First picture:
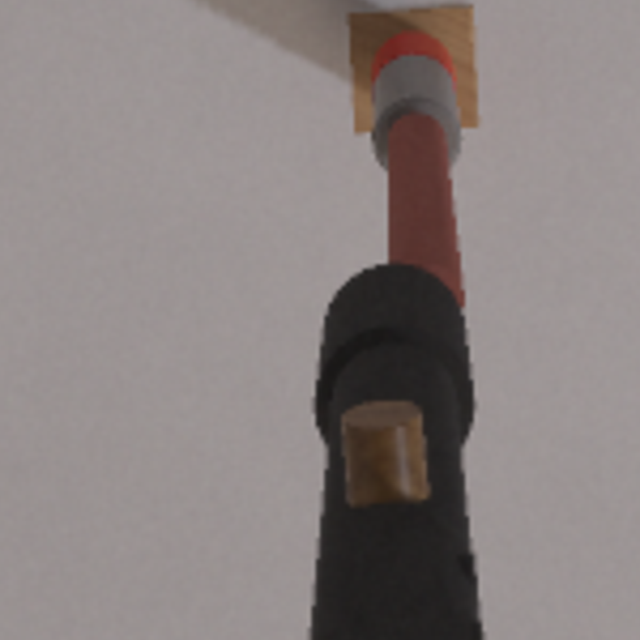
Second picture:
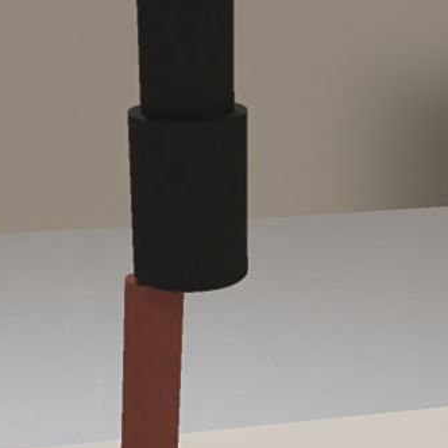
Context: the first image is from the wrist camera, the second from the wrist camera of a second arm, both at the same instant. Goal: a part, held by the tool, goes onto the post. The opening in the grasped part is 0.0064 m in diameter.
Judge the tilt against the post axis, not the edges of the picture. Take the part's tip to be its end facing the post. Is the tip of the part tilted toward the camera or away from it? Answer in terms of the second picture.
away
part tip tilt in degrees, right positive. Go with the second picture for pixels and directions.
3
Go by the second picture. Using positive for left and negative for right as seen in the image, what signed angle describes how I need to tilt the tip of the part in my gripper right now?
3°
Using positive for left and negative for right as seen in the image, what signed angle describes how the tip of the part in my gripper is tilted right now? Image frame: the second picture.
-3°
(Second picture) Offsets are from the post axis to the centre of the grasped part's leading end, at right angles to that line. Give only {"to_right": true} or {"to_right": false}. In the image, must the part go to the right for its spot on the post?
{"to_right": false}
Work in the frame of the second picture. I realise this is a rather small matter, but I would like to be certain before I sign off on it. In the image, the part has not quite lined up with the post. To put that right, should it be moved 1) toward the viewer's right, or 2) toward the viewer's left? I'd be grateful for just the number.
2
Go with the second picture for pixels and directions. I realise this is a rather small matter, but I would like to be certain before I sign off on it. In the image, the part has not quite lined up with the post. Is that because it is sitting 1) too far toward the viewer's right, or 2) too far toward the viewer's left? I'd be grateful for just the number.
1
